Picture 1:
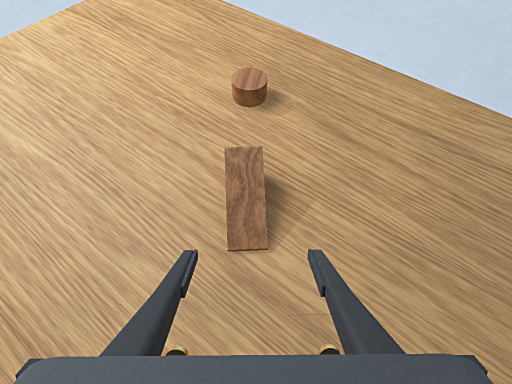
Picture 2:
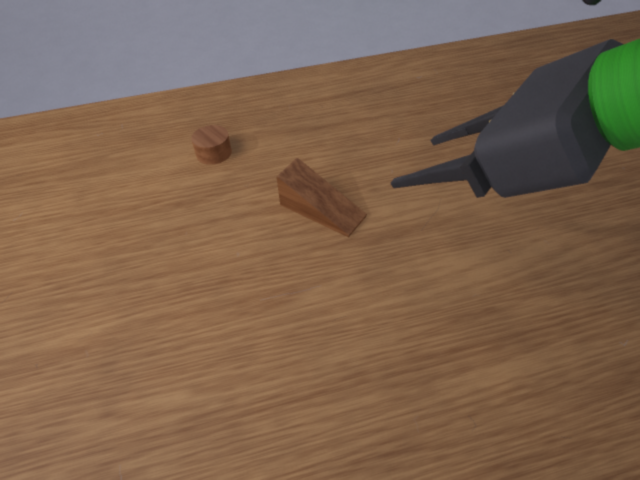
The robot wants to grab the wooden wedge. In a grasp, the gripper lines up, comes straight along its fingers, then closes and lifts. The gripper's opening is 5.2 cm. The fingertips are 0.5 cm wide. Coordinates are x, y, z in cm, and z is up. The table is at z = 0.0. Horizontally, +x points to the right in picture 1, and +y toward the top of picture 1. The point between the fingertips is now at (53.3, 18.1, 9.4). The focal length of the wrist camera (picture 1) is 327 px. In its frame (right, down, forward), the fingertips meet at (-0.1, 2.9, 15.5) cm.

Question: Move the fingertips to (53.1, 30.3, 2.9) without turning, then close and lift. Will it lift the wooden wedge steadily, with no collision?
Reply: Yes
